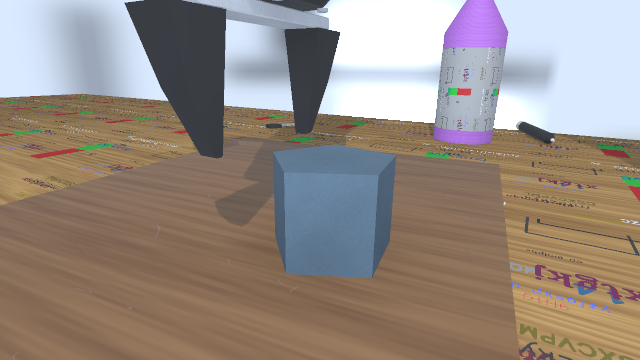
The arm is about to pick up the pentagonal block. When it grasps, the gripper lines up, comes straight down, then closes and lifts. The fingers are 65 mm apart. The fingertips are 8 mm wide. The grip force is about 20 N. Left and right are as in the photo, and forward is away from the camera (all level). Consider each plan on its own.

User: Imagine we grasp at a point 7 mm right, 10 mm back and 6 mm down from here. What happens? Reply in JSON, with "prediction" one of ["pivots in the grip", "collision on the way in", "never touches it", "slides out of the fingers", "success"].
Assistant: {"prediction": "slides out of the fingers"}

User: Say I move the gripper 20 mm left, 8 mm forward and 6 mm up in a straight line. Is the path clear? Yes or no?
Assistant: Yes

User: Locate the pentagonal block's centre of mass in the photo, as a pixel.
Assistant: [332, 204]
